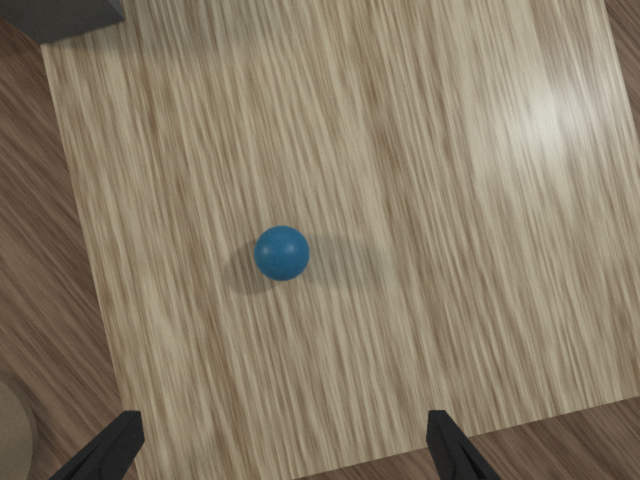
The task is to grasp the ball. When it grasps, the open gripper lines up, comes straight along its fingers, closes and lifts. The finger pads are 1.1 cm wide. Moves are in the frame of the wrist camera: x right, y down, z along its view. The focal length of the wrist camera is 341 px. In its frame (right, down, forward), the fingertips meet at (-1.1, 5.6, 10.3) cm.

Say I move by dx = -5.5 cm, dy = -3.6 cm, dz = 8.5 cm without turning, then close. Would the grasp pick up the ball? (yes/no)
no

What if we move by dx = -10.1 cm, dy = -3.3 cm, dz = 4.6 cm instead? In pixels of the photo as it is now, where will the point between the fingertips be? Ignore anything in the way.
(65, 293)

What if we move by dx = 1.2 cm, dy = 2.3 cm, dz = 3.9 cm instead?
(322, 429)

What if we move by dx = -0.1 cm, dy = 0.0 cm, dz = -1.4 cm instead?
(273, 455)
